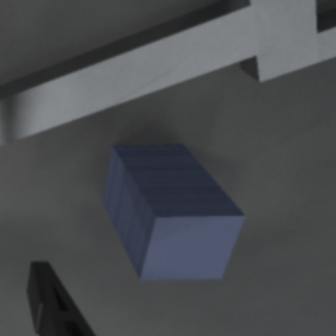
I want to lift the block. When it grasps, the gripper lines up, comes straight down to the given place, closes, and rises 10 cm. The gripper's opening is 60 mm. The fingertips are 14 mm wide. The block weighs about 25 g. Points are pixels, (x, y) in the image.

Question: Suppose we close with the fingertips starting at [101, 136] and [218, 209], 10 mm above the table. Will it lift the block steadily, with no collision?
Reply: Yes.
